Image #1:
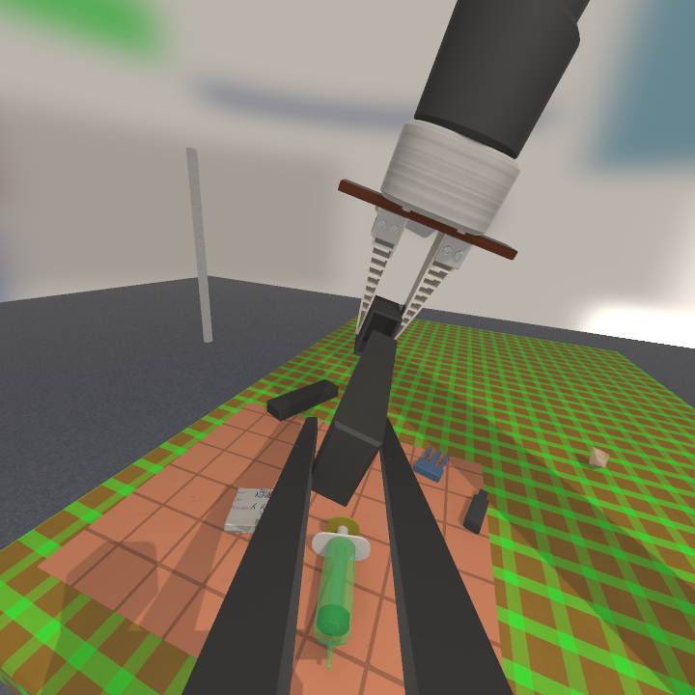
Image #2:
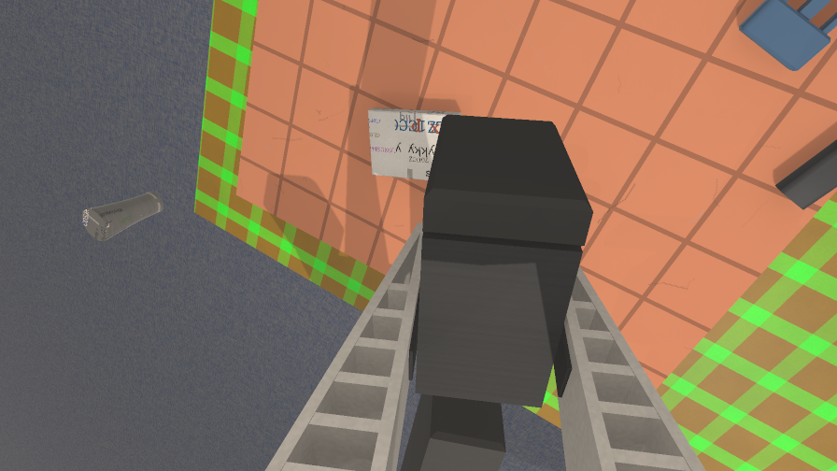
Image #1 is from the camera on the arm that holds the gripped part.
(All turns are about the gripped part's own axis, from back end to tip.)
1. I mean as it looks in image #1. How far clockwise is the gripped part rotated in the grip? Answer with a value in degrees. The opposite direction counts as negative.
23

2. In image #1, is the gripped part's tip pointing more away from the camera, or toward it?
away

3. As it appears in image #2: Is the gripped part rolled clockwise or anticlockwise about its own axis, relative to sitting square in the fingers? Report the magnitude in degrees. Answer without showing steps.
23° anticlockwise

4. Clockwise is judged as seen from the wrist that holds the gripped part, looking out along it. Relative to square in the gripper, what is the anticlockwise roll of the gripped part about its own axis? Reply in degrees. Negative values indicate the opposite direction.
-23

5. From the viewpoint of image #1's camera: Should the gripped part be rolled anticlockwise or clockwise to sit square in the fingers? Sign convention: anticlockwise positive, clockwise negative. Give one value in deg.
23
